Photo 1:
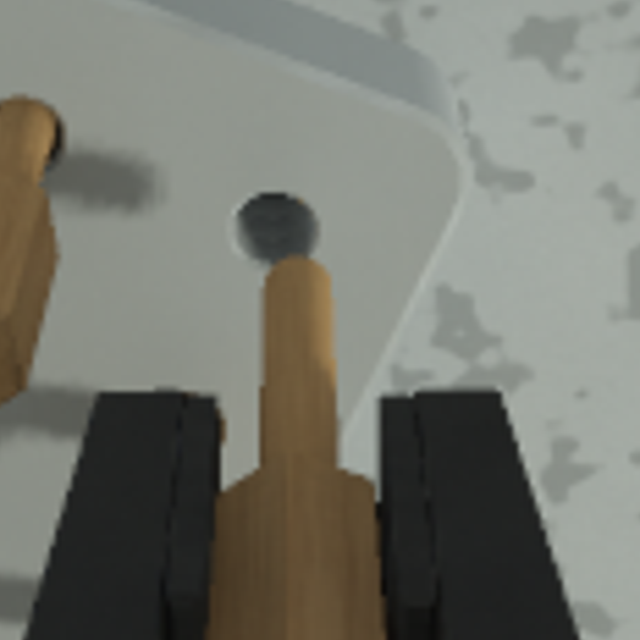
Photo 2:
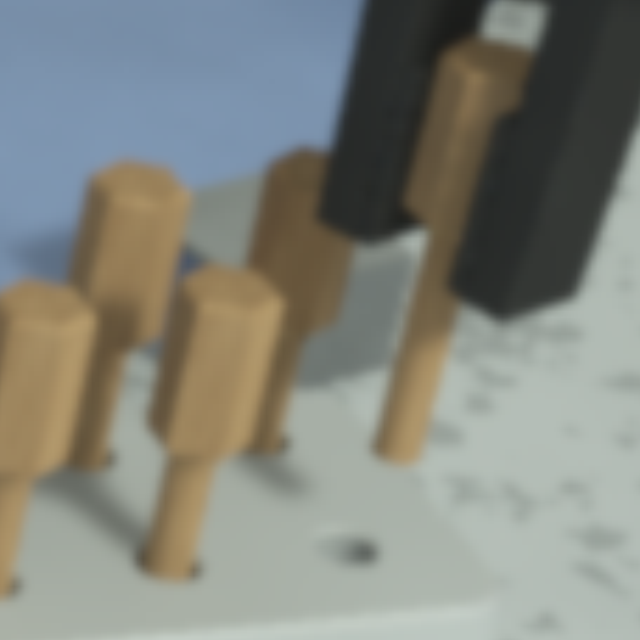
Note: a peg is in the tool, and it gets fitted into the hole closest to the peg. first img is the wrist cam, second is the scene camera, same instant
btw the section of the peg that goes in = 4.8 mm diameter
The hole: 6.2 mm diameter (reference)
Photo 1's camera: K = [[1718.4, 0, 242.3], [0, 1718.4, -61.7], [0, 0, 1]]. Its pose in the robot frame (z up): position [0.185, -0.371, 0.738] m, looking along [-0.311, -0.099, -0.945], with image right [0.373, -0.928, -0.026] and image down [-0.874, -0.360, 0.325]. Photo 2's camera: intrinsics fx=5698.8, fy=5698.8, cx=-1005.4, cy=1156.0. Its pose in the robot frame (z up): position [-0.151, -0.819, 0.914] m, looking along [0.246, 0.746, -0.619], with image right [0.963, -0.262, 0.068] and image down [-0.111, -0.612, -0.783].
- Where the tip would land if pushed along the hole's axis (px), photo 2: (371, 549)
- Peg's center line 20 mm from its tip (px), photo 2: (443, 272)
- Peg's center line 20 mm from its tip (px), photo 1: (299, 457)

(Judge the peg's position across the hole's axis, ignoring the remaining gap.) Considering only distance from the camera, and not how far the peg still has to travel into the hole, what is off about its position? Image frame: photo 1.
It is too close to the camera

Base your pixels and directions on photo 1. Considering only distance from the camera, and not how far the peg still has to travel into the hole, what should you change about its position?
Move it farther from the camera

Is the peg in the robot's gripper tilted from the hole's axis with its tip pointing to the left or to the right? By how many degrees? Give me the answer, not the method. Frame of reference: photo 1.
0.0 degrees
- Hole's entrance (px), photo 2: (346, 546)
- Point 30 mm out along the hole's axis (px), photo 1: (269, 470)
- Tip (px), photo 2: (395, 452)

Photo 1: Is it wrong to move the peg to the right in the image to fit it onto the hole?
Yes

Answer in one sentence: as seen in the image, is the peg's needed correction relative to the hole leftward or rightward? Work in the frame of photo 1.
Its needed correction is leftward.
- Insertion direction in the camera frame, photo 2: [-0.07, 0.78, 0.62]
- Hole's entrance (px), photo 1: (273, 231)
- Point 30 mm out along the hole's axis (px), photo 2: (413, 280)
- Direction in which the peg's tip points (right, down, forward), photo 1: [0.03, -0.32, 0.95]
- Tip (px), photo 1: (297, 287)
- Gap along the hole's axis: 11 mm
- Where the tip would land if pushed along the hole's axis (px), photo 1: (297, 211)
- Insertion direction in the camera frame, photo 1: [0.03, -0.33, 0.95]
